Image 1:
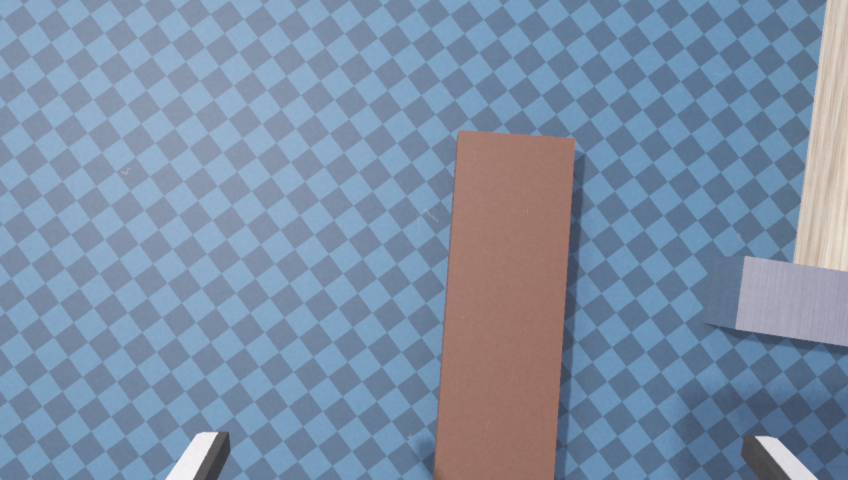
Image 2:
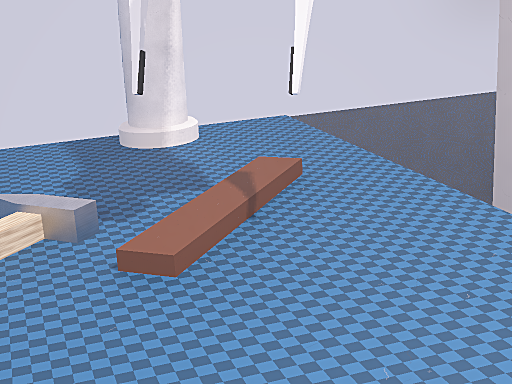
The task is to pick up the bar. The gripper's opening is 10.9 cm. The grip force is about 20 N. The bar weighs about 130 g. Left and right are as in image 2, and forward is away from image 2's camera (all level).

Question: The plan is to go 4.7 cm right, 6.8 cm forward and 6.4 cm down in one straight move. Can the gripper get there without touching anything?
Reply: Yes
